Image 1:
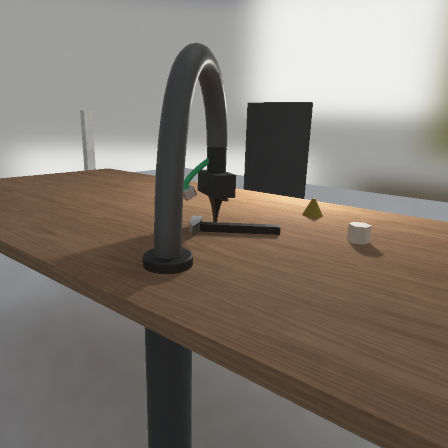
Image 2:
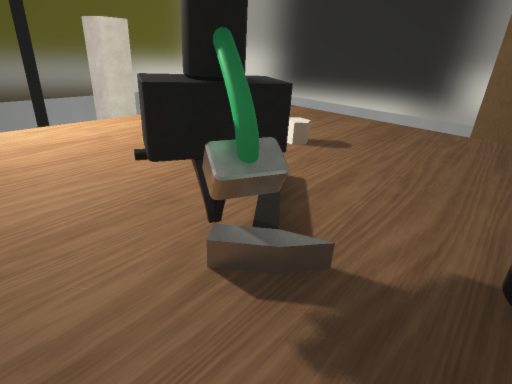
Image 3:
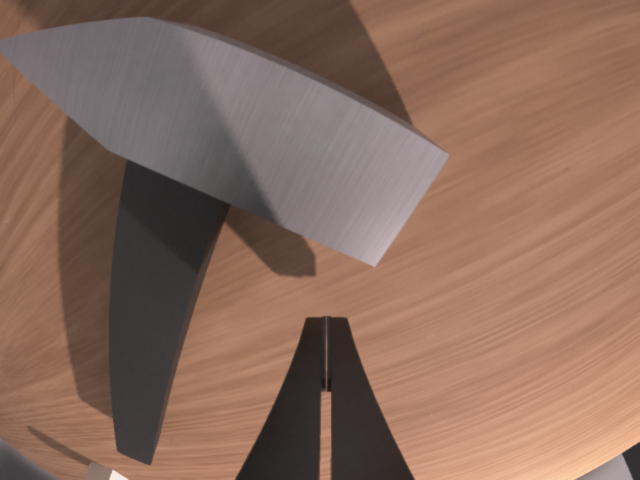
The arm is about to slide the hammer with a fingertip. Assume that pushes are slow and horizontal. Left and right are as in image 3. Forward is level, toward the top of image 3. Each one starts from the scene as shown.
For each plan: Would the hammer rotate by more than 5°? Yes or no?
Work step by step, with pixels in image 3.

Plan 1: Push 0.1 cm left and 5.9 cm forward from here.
Center of mass: [202, 159]
Path: [326, 323] to [326, 102]
Looking along the push, its line passes 2.6 cm right of the center of mass.
Pushing on the right turns it counterclockwise.
Answer: Yes

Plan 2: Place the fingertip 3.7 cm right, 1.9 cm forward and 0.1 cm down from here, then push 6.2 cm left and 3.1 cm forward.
Center of mass: [202, 159]
Path: [464, 267] to [214, 150]
Looking along the push, its line passes 0.1 cm right of the center of mass.
That leaves almost no lever to turn it.
Answer: No

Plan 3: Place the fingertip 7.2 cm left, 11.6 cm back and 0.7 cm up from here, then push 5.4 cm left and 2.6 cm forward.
Center of mass: [202, 159]
Path: [193, 465] to [96, 426]
Looking along the push, its line passes 16.8 cm left of the center of mass.
Pushing on the left turns it clockwise.
Answer: Yes
